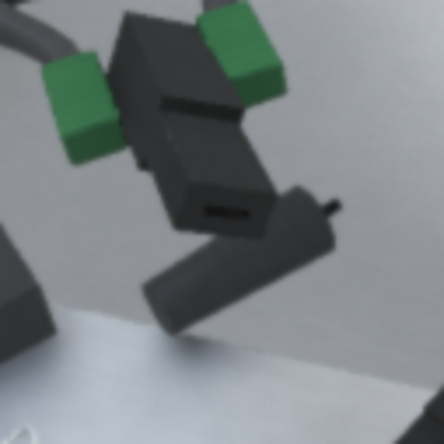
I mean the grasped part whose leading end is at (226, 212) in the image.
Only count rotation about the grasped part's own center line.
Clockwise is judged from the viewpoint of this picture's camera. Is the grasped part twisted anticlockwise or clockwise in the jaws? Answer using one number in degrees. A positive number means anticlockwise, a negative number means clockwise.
-31
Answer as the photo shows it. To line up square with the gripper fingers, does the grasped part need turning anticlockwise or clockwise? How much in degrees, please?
31 degrees anticlockwise
